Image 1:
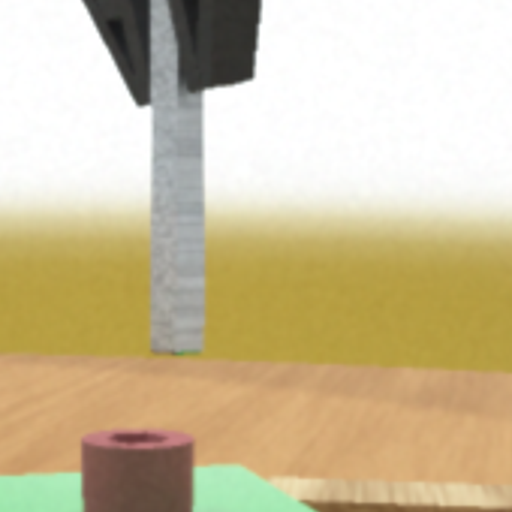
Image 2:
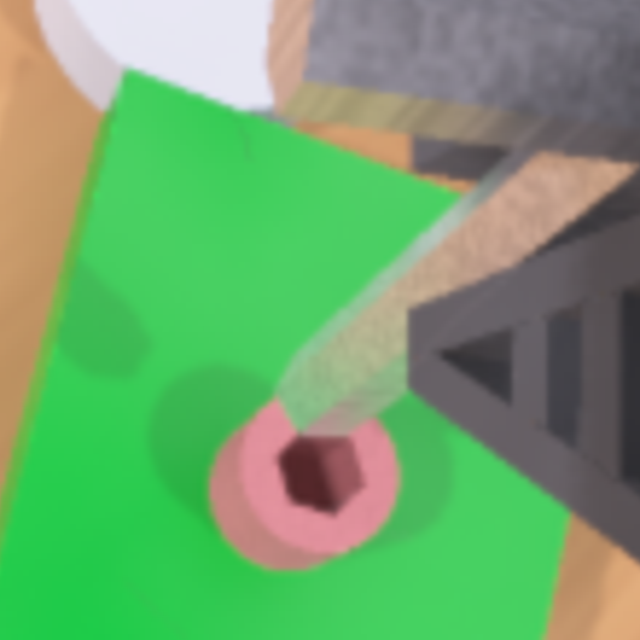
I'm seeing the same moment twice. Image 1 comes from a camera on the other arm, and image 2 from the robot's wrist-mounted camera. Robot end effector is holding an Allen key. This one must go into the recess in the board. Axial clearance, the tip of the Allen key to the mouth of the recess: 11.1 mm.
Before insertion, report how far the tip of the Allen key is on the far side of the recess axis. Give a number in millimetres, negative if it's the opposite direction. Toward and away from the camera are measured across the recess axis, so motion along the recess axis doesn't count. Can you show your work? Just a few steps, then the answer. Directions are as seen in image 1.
Image 1: tip at [177, 351], recess at [137, 438]
Image 2: tip at [318, 396], recess at [320, 470]
Let g be the gap along the axis, d the offset away from image 1's camera, and s the offset to the right in image 1
s ≈ 4.9 mm
In image 1 it looks 10.8 mm out along the axis: 0.98 g + 0.17 d = 10.8
In image 2 it looks 3.1 mm out along the axis: 0.38 g - 0.84 d - 0.4 s = 3.1
Solving: g = 11.2 mm, d = -1.0 mm
Final answer: -1.0
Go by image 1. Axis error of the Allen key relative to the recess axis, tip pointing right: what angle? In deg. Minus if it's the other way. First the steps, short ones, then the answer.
Tip at [177, 351]
30 mm back along its center line: [177, 111]
If it were straight, that would be at [177, 111]
The difference has a component of 0.0 px right
At about 8.16 px/mm, that's 0.0 / 8.16 = 0.0 mm
Its rear end leans asin(0.0 / 30) = 0° that way
Final answer: 0
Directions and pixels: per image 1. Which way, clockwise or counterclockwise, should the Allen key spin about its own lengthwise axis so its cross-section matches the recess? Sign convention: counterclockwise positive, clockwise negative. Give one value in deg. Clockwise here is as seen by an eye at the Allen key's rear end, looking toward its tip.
-14
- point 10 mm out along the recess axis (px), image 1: [137, 359]
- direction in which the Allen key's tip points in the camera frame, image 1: [0.00, 0.97, 0.24]
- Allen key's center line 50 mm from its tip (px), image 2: [612, 155]
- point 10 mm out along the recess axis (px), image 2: [359, 443]
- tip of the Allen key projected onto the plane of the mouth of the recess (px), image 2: [277, 429]
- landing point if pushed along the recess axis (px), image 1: [176, 439]
